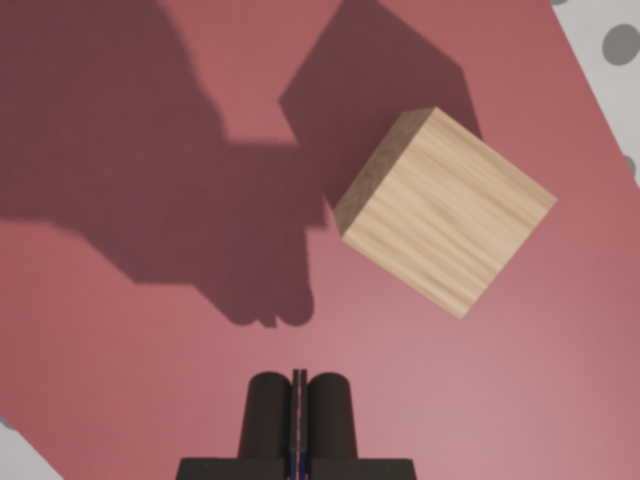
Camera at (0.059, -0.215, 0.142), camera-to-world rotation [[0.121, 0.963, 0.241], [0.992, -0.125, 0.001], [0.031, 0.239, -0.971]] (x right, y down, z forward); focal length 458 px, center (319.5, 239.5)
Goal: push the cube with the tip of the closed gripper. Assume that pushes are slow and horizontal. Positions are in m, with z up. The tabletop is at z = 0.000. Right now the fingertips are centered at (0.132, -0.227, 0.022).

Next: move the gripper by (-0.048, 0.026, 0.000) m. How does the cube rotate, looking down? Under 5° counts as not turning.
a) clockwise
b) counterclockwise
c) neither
a
